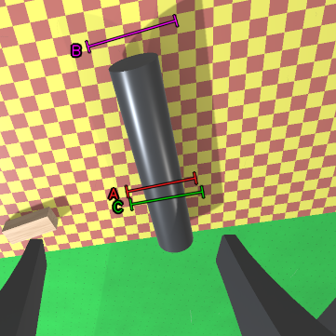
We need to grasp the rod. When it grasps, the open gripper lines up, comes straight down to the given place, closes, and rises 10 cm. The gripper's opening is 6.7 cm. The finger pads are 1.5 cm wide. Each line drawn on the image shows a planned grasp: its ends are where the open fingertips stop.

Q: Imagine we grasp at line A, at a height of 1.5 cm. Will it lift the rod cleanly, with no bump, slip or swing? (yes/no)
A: yes
